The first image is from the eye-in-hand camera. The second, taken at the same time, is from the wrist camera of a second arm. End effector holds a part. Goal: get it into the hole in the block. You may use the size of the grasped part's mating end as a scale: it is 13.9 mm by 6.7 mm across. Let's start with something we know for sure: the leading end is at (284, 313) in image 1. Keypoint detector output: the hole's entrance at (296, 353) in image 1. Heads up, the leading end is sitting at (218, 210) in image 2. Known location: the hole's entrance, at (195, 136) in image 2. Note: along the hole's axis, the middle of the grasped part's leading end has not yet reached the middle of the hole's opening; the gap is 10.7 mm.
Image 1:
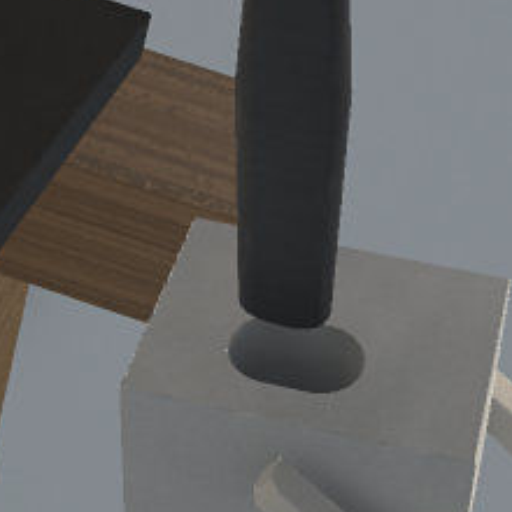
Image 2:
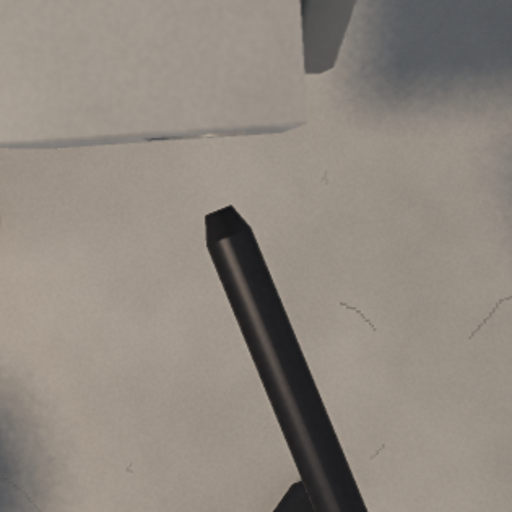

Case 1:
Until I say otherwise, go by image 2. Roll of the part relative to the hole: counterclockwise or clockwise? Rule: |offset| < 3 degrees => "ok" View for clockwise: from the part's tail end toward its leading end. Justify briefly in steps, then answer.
Across its leading end, its midline runs from (205, 215) to (231, 205)
Matched to the hole, that would run from (205, 215) to (231, 205)
So it's rolled about 0°
Answer: ok

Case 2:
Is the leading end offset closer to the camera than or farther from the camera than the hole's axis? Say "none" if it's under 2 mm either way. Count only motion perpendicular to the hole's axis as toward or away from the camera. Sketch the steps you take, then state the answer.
Image 2: leading end at (218, 210), hole at (195, 136)
Image 1: leading end at (284, 313), hole at (296, 353)
Let g be the gap along the axis, d the offset away from image 2's camera, and s the offset to the right in image 2
s ≈ 2.6 mm
In image 2 it looks 10.7 mm out along the axis: 1.0 g + 0.02 d = 10.7
In image 1 it looks -2.0 mm across the axis (right is positive): -0.98 d - 0.22 s = -2.0
Solving: g = 10.7 mm, d = 1.5 mm
Answer: none

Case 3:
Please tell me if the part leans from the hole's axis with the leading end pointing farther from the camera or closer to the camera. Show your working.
If it were straight, the part would be seen about 93° from end-on
It's seen about 89° from end-on
Its tail end leans 93 - 89 = 4° closer to the camera, so its leading end points farther from the camera
Answer: farther

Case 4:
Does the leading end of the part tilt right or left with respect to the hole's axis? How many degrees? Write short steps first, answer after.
Leading end at (218, 210)
30 mm back along its center line: (299, 407)
If it were straight, that would be at (231, 419)
The difference has a component of 67.3 px right
At about 7.06 px/mm, that's 67.3 / 7.06 = 9.5 mm
Its tail end leans asin(9.5 / 30) = 18° that way, so its leading end points left
Answer: 18 degrees left
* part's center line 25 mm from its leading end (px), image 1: (287, 233)
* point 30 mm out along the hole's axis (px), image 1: (304, 206)
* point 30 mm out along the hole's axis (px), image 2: (209, 348)
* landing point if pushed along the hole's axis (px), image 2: (213, 135)
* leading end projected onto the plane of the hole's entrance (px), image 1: (282, 363)
